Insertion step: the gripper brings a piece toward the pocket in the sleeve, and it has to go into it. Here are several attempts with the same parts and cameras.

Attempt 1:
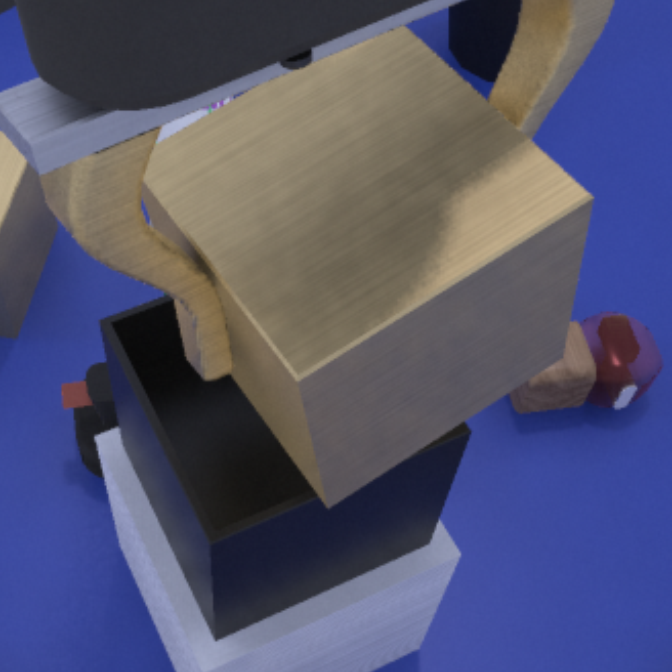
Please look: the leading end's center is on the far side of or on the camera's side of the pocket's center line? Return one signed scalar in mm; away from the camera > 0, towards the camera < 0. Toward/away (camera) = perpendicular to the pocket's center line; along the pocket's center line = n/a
3.7
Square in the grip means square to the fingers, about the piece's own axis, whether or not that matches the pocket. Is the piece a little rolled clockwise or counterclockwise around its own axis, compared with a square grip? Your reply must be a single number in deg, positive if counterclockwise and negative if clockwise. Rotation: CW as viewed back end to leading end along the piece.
0
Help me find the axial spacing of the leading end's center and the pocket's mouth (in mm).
13.0 mm

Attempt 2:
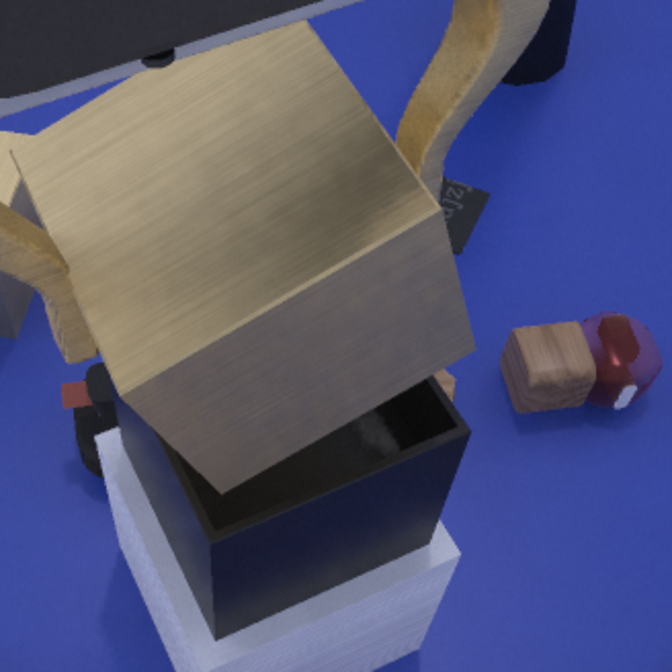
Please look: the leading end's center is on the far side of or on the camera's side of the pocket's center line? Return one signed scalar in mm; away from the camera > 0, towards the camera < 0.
2.4
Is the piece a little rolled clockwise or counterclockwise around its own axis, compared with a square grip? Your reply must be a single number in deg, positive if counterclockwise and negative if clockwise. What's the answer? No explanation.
-1
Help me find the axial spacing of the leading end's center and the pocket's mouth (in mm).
19.0 mm

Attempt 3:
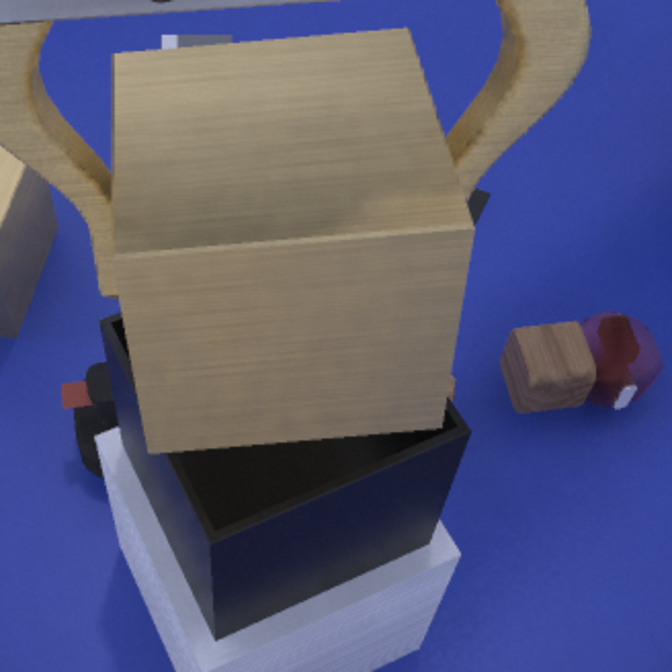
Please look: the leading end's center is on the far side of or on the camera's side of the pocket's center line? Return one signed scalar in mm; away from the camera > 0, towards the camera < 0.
0.0
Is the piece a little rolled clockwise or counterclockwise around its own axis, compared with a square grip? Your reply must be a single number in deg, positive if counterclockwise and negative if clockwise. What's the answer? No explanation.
2
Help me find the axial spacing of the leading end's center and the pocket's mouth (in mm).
15.0 mm

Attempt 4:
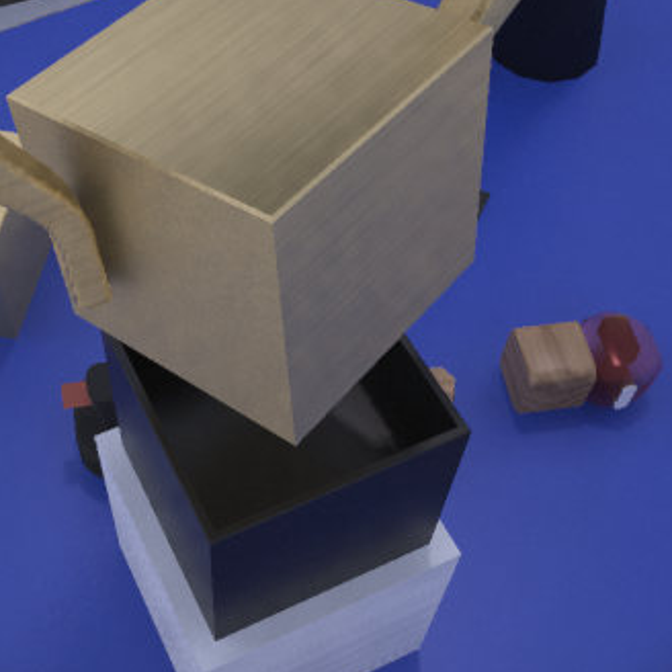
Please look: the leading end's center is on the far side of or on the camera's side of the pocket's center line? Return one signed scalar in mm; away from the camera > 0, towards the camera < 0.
1.6
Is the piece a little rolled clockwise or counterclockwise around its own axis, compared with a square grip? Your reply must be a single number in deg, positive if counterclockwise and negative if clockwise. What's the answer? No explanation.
25
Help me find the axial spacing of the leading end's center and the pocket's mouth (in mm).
29.0 mm

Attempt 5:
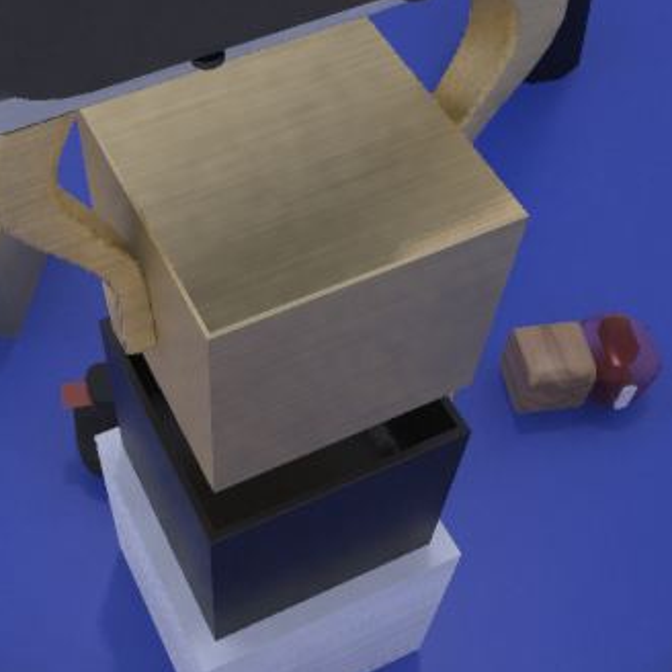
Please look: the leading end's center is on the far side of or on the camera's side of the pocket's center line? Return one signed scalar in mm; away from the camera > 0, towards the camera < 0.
0.0
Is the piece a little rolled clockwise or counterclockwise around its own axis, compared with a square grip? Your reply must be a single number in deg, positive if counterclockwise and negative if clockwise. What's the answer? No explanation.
0
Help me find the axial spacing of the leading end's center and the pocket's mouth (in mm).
16.4 mm

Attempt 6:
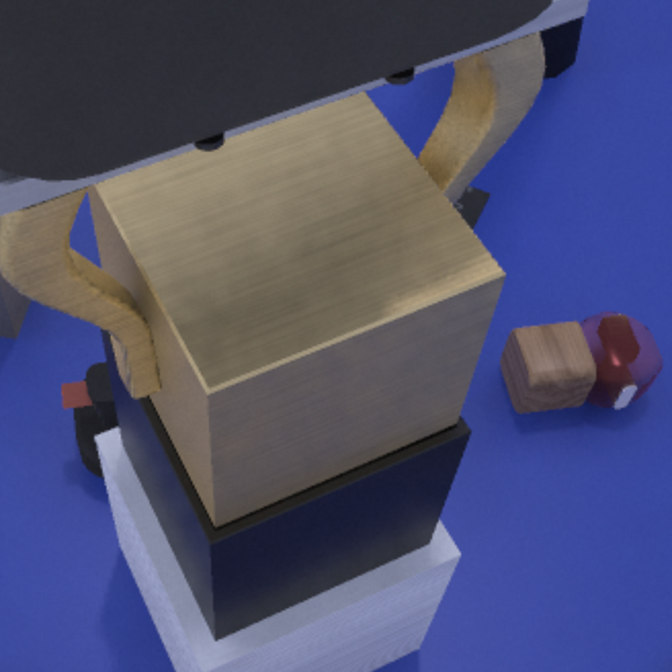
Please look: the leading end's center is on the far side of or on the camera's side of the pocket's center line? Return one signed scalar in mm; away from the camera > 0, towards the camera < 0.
-0.1
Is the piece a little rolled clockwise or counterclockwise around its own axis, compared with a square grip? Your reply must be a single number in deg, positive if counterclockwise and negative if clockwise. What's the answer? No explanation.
0
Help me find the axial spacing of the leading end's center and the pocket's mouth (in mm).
0.4 mm

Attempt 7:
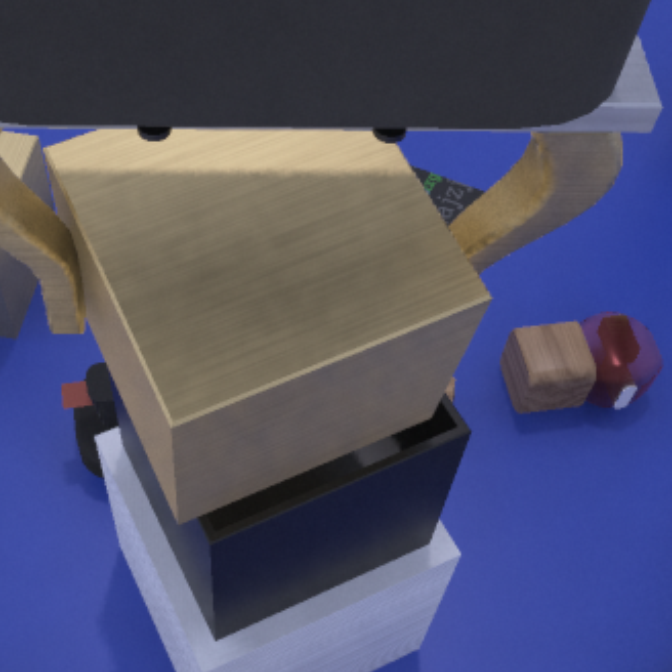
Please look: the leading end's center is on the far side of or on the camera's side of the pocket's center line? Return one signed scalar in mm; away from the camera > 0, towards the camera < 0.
-2.9
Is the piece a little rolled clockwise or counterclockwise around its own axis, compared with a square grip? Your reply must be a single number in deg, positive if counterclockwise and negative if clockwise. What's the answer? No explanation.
24
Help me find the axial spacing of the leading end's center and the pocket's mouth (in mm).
11.0 mm

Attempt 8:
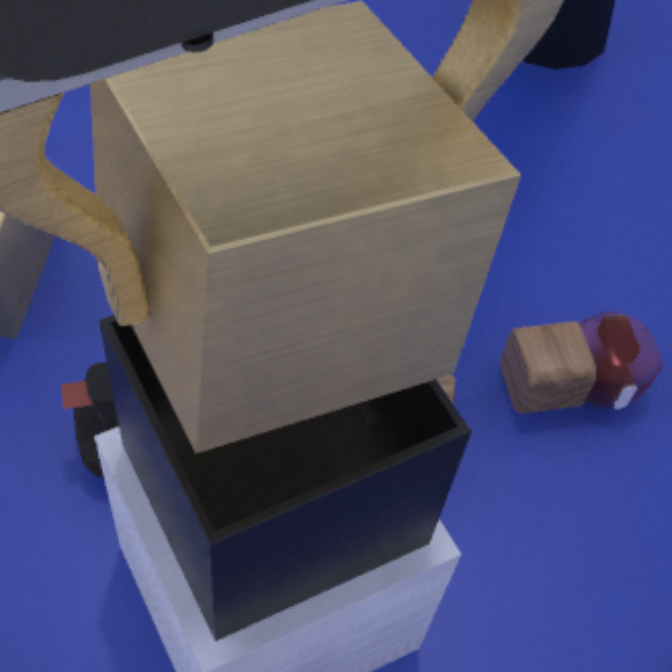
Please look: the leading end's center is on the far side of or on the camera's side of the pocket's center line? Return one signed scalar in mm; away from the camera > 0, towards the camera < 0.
4.7
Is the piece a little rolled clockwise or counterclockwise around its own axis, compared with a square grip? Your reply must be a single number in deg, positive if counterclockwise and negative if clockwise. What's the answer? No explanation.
1
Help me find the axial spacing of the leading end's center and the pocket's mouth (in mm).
15.6 mm
